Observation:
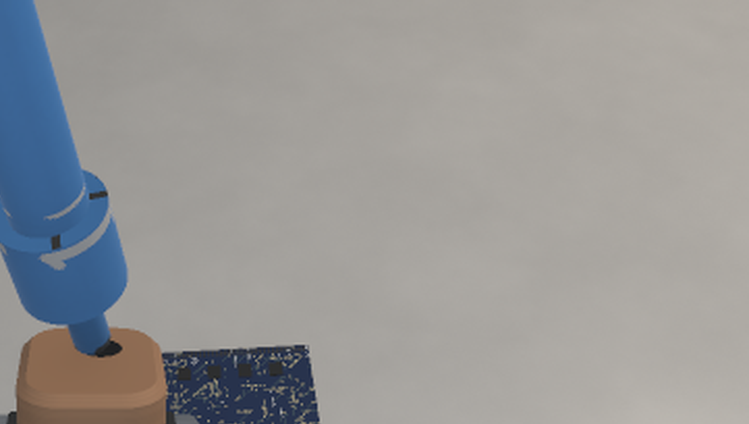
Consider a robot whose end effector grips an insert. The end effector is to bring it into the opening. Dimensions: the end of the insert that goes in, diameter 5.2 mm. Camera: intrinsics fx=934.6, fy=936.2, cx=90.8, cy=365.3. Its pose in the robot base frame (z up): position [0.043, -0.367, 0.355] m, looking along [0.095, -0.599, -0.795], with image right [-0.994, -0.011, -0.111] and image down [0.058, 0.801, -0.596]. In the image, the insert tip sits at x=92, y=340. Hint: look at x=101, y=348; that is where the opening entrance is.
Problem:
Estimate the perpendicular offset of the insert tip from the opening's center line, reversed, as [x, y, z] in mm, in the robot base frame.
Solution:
[-1.1, -0.3, -0.3]

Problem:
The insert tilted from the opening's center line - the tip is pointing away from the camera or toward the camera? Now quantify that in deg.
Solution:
Away, 26.0°

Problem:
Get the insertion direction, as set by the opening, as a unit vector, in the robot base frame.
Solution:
[0.09, 0.46, -0.88]

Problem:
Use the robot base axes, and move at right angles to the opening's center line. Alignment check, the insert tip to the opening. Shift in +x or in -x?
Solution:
-x

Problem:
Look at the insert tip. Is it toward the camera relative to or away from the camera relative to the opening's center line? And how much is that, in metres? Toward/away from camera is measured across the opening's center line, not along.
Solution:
Toward, 0.0003 m

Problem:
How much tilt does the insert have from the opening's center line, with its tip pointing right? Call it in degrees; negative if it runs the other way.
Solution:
+12.0

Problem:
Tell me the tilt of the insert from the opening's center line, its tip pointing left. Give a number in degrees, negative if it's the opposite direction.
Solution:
-12.0
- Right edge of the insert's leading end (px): x=111, y=337
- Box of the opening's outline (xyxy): [80, 339, 121, 357]
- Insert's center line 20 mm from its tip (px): x=57, y=234
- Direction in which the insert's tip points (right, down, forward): [0.21, 0.61, 0.77]
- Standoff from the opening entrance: 0.0013 m
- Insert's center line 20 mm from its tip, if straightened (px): x=92, y=195
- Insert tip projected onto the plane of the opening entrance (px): x=92, y=349
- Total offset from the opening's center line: 0.0012 m
